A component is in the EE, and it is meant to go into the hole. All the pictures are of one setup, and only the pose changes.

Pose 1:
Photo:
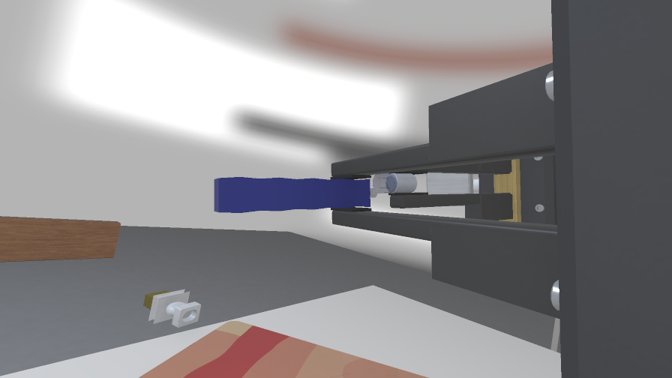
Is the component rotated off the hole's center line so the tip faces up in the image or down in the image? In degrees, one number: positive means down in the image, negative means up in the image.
0

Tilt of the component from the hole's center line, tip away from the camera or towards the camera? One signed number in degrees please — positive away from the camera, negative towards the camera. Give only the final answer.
2

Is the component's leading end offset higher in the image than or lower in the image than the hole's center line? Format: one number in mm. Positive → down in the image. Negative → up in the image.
5.2

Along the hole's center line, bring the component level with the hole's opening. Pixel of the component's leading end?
[378, 192]

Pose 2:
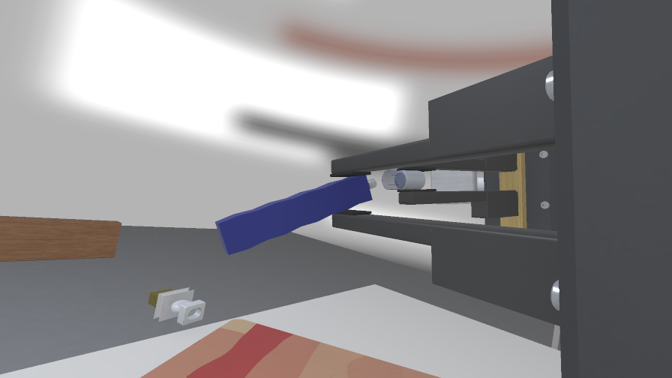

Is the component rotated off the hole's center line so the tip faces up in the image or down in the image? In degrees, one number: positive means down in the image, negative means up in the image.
-16

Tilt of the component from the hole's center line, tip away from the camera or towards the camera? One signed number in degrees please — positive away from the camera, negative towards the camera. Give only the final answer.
1

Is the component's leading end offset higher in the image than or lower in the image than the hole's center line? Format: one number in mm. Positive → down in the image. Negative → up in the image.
1.7

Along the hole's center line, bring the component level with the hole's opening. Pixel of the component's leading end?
[387, 182]
